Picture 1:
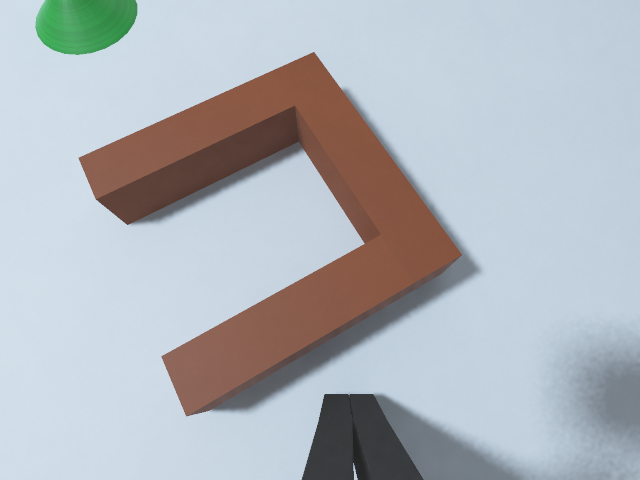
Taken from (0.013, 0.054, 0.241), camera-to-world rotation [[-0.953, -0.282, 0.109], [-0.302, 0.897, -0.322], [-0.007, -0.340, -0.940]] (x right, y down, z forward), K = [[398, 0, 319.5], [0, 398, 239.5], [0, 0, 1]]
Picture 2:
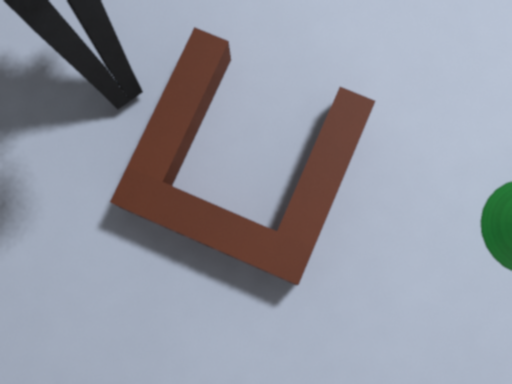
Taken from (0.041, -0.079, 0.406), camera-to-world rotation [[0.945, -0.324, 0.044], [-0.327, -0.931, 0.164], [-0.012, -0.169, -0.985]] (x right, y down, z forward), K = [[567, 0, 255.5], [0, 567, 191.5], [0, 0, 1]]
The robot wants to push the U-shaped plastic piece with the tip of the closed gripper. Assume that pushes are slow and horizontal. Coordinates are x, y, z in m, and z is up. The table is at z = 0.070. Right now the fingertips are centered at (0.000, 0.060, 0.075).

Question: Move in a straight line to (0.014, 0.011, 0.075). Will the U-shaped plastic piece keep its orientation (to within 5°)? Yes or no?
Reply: No

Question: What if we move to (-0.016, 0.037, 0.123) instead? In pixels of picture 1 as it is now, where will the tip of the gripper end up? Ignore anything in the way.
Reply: (437, 358)

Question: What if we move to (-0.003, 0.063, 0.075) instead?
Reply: (354, 423)

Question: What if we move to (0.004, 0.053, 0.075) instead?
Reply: (345, 389)
